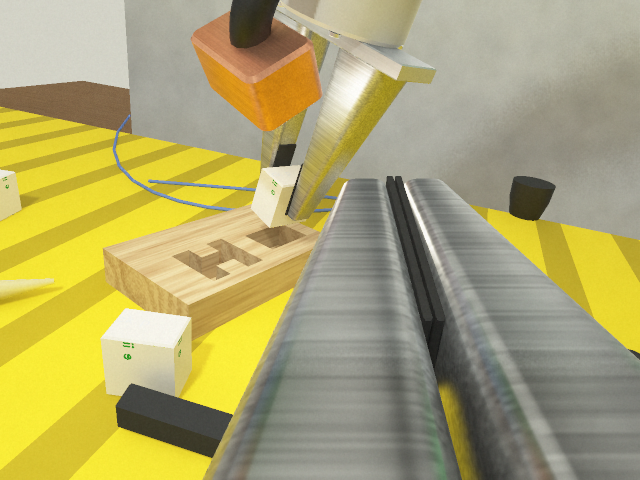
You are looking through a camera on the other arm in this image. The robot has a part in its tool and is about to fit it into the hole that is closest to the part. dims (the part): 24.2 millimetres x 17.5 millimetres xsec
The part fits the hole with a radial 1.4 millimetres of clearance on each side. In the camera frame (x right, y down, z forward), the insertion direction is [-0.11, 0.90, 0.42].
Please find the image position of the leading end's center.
(278, 216)

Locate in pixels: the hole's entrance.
(276, 235)

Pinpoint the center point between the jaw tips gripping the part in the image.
(282, 203)

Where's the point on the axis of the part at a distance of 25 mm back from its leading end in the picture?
(291, 175)

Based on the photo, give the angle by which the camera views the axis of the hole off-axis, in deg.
64.9 degrees

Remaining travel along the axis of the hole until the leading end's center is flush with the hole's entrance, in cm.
1.16 cm

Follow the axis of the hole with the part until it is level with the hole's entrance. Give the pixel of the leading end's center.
(276, 236)

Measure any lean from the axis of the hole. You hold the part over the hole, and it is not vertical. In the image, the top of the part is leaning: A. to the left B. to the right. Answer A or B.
B

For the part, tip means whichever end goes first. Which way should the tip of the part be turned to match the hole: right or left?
Right

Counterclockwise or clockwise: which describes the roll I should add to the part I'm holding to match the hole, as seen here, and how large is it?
Counterclockwise, 9.0°.

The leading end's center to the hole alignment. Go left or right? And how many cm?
Left, 0.01 cm

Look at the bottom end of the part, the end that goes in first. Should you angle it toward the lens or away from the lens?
toward

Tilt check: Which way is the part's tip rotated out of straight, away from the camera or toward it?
The tip is rotated 9.1° away from the camera.

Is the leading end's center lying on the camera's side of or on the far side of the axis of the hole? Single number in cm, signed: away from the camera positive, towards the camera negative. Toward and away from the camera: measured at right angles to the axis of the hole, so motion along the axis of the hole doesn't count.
-0.05
